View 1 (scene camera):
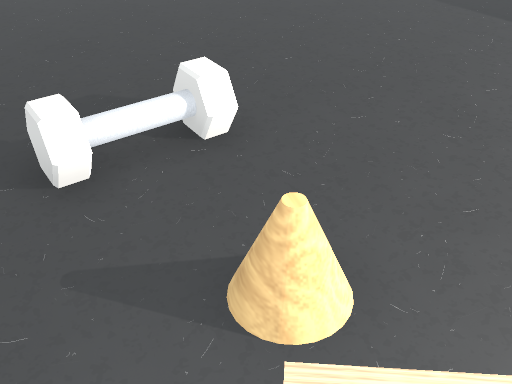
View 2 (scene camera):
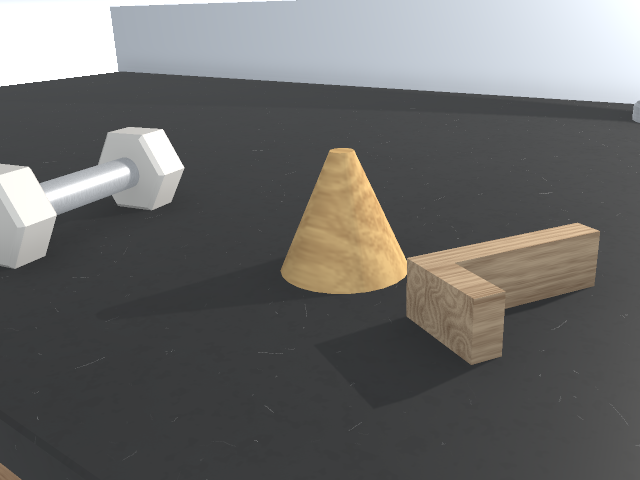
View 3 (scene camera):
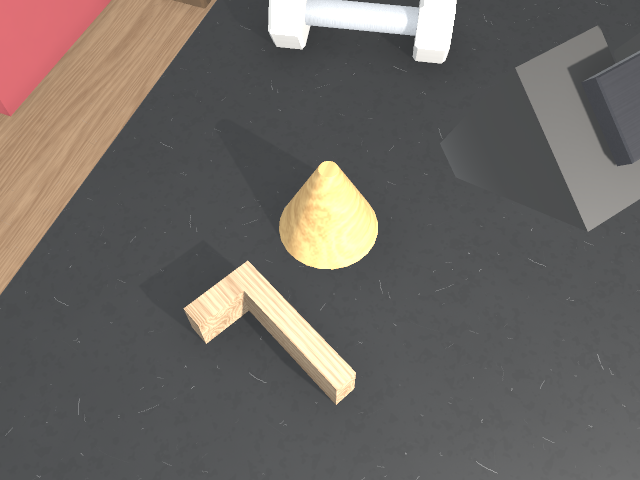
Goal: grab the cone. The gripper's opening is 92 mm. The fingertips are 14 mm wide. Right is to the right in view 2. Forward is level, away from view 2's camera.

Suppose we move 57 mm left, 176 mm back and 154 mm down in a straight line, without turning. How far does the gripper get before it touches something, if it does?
All the way
